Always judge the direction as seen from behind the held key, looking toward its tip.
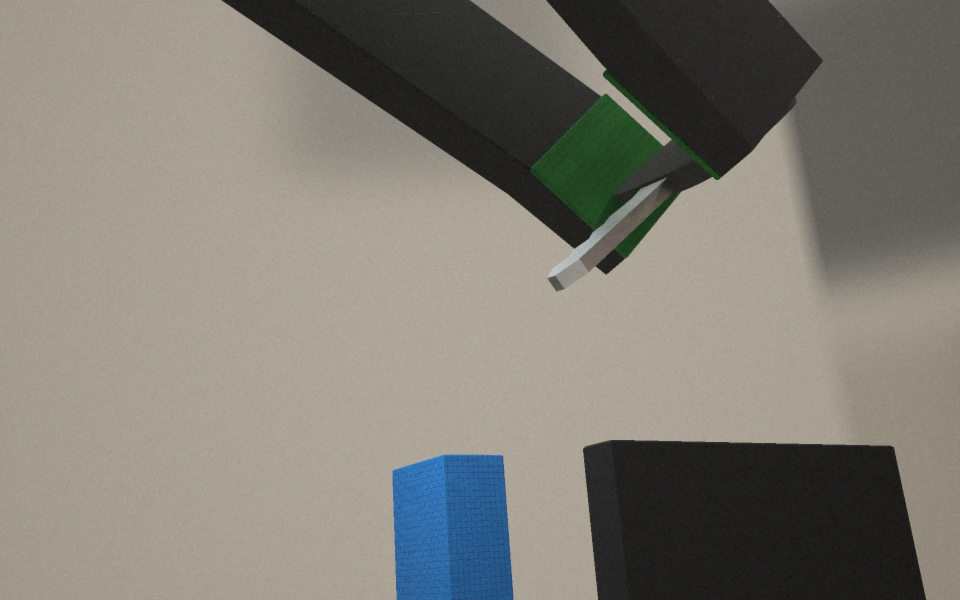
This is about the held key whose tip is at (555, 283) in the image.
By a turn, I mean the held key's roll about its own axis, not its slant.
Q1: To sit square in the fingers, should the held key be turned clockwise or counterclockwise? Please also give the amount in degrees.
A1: 14° clockwise
